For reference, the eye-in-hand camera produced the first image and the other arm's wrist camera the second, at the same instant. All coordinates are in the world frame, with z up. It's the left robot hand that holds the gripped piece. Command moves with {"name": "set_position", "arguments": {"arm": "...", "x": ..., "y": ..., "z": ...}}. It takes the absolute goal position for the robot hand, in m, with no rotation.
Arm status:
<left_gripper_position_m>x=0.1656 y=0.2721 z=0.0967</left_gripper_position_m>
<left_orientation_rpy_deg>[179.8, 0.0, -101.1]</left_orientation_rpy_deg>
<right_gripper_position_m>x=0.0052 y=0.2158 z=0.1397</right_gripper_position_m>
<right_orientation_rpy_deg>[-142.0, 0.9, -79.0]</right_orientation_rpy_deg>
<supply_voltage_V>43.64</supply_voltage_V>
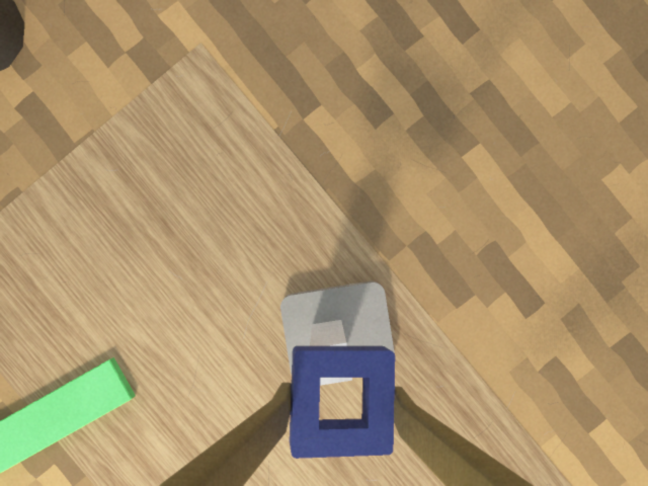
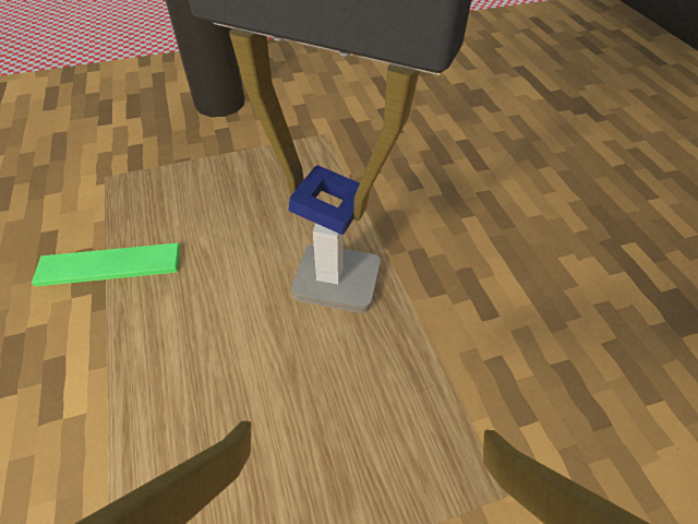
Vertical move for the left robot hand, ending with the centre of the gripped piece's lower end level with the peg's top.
{"name": "set_position", "arguments": {"arm": "left", "x": 0.1656, "y": 0.2721, "z": 0.0712}}
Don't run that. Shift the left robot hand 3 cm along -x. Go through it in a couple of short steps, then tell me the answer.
Now at x=0.1656 y=0.2721 z=0.0967
Move by x=-0.0300 y=0.0000 z=0.0000
x: 0.1656 - 0.0300 = 0.1356
y: 0.2721 + 0.0000 = 0.2721
z: 0.0967 + 0.0000 = 0.0967
=> {"name": "set_position", "arguments": {"arm": "left", "x": 0.1356, "y": 0.2721, "z": 0.0967}}
